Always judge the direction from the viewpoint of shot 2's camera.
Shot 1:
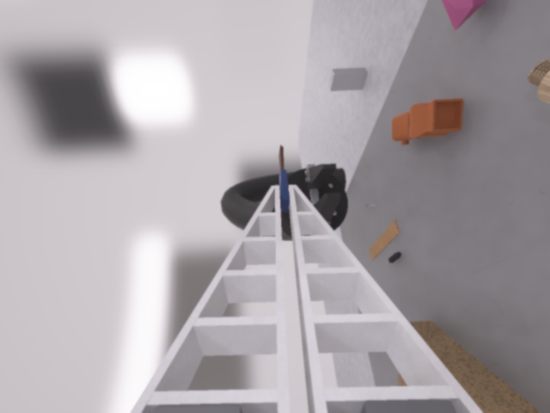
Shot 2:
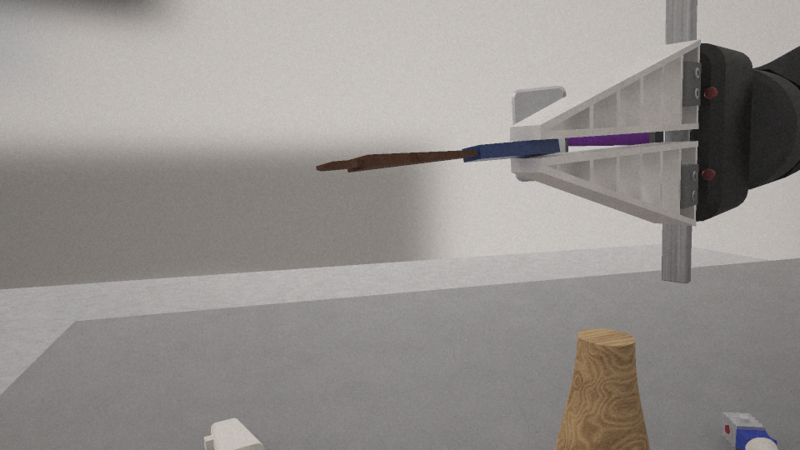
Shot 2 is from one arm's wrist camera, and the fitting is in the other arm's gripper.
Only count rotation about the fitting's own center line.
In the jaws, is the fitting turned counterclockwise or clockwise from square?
Counterclockwise
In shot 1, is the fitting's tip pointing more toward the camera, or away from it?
Away
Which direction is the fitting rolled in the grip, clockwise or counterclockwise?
Counterclockwise
